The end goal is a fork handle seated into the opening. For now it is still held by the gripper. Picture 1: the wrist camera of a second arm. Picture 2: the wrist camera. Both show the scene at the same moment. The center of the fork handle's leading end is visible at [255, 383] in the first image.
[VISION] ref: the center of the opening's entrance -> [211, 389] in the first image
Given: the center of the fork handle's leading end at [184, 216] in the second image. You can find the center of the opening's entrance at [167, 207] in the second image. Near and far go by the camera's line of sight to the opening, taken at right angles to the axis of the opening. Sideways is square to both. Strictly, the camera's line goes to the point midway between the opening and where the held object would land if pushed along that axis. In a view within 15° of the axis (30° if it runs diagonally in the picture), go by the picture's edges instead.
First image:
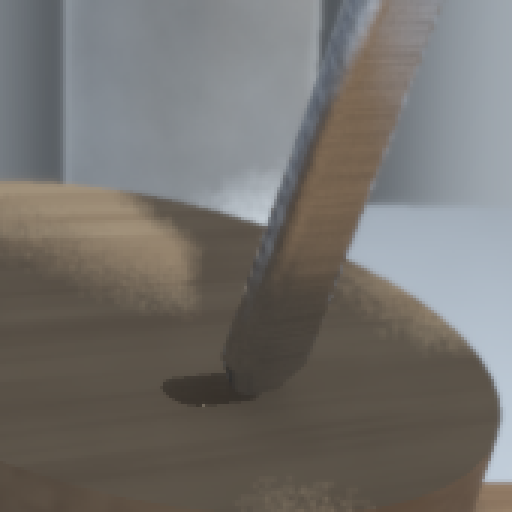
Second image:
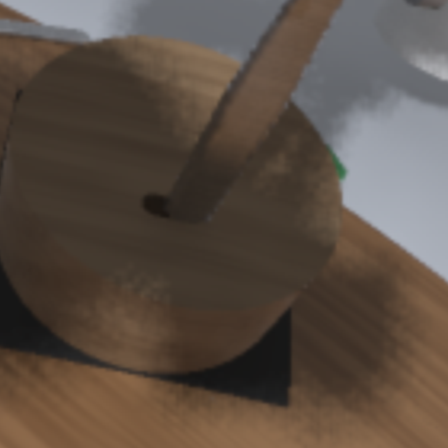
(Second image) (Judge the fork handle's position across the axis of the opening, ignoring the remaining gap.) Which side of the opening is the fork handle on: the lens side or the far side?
the lens side

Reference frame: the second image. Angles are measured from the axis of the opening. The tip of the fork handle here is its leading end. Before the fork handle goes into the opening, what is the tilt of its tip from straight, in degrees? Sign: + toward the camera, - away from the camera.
-8°

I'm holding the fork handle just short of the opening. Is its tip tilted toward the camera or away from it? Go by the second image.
Away from the camera.

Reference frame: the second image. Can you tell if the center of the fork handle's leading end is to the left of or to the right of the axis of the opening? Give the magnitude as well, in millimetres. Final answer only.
5.0 mm right
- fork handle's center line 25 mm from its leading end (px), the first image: [314, 220]
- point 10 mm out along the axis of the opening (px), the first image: [228, 320]
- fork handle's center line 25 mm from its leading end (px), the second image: [211, 171]
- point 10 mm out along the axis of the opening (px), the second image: [178, 185]
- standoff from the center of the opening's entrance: 2.4 mm
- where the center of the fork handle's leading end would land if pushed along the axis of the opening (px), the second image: [181, 221]
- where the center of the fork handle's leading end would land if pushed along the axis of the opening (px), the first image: [251, 399]

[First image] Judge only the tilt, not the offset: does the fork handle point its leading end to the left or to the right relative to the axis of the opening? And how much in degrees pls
4 degrees left

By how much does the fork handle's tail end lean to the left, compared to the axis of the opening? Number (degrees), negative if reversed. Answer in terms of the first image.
-4
